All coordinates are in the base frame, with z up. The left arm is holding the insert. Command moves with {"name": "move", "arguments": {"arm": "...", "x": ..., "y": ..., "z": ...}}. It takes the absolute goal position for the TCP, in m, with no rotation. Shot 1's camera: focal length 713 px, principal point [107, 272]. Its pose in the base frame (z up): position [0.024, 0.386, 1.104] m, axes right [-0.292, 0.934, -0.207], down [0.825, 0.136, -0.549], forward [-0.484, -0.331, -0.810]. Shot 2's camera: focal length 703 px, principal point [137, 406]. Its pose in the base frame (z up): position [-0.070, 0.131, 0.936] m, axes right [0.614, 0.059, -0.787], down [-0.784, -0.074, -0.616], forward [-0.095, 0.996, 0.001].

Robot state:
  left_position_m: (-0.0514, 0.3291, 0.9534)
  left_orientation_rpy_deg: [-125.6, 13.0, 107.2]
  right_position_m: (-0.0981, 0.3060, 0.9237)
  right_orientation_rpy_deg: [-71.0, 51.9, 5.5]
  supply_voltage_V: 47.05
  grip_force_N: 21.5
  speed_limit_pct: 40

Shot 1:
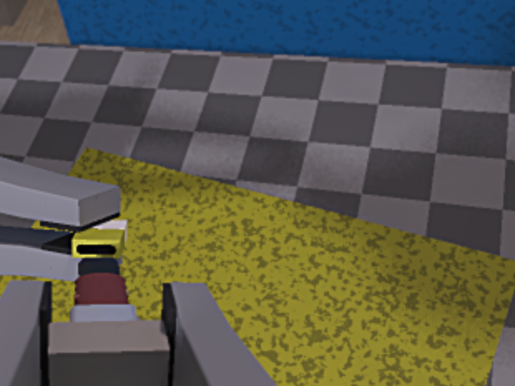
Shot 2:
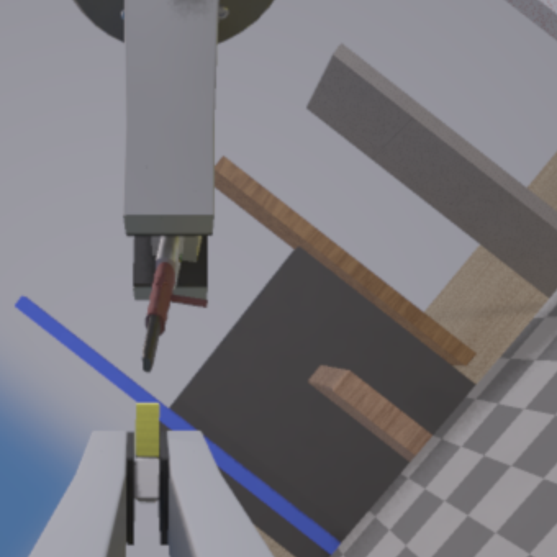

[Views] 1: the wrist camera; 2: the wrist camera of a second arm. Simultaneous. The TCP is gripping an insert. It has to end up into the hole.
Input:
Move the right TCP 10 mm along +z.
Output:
{"name": "move", "arguments": {"arm": "right", "x": -0.0981, "y": 0.3060, "z": 0.9337}}
